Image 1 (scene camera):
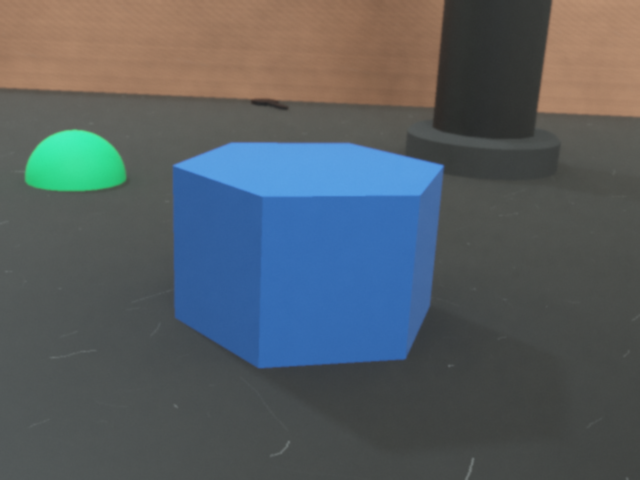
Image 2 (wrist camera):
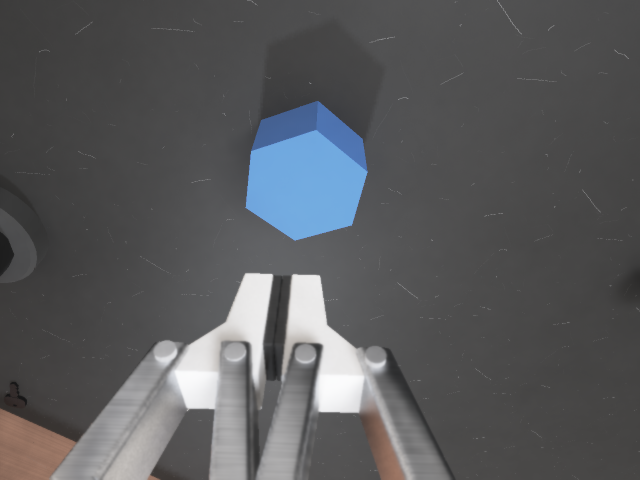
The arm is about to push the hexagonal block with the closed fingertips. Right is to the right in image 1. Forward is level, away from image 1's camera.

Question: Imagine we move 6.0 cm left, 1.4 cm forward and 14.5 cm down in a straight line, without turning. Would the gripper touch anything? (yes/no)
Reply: yes
